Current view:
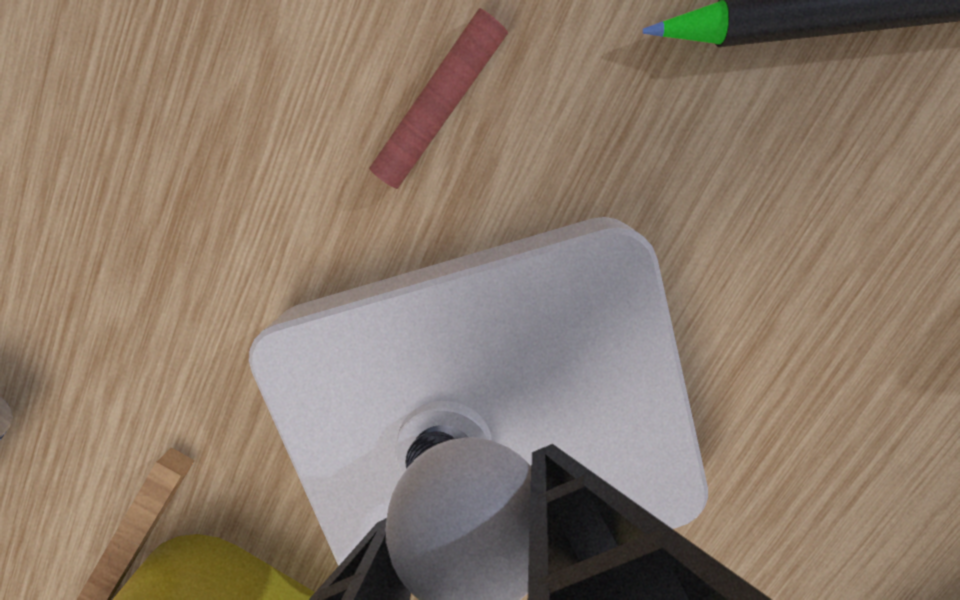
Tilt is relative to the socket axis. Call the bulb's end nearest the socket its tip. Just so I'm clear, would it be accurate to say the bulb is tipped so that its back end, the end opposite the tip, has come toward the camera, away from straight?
Yes
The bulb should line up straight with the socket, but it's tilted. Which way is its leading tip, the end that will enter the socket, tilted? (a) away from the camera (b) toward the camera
a
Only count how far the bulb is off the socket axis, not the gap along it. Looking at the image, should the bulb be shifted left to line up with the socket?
No
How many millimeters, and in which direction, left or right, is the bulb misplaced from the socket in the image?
2 mm, left
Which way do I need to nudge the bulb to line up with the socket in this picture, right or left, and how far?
Right, 2 mm
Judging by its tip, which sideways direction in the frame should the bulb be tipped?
Right
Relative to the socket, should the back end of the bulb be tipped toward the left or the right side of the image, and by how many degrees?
Toward the left side, 16 degrees
